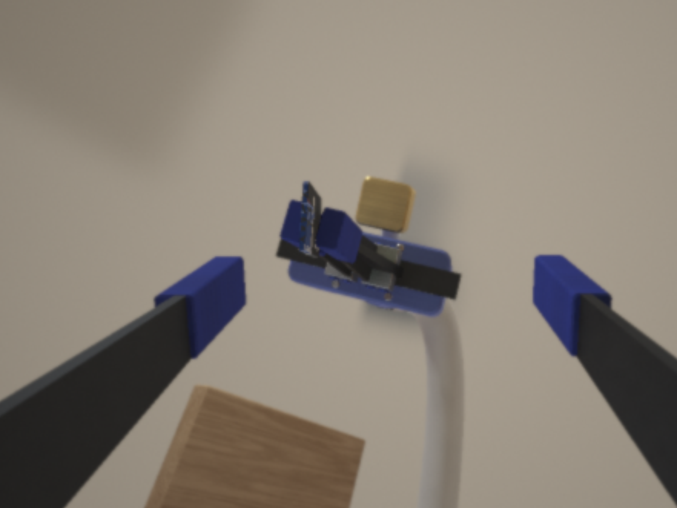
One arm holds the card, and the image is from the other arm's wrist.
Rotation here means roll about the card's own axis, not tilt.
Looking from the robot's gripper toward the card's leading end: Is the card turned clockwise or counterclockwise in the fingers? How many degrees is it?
12° clockwise
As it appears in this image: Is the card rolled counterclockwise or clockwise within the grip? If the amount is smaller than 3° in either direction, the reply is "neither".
Counterclockwise
